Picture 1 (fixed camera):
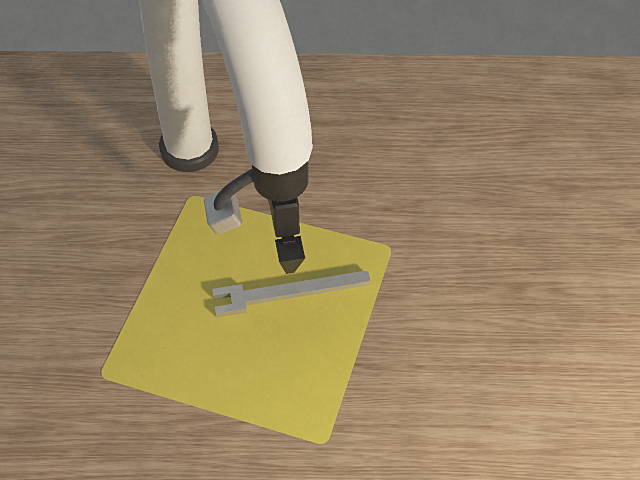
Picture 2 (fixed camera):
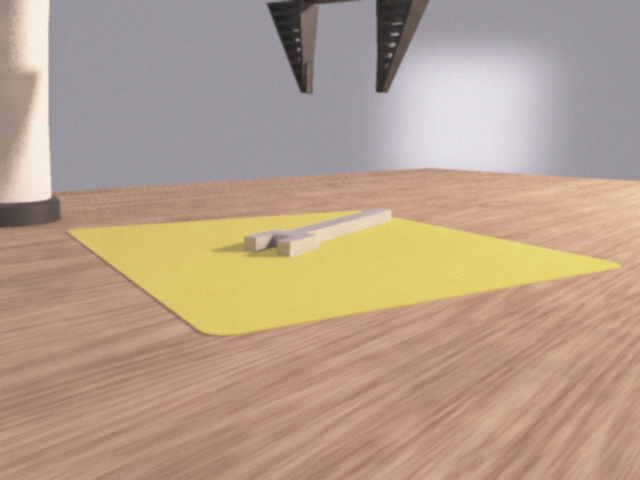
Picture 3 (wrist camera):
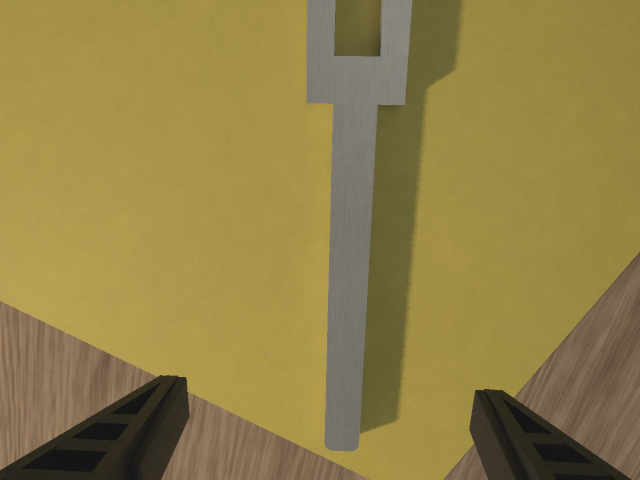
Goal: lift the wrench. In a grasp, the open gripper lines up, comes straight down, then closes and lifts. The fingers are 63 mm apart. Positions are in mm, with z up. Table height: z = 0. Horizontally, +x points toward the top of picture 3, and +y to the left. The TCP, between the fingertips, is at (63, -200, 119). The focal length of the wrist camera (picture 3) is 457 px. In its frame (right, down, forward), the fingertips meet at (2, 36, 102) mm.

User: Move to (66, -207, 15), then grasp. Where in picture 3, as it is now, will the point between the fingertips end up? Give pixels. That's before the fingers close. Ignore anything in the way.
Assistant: (350, 242)

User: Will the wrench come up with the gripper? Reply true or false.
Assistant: false

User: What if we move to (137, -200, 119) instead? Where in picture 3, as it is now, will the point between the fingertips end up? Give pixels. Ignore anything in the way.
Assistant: (331, 44)

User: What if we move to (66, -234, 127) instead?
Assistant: (498, 419)
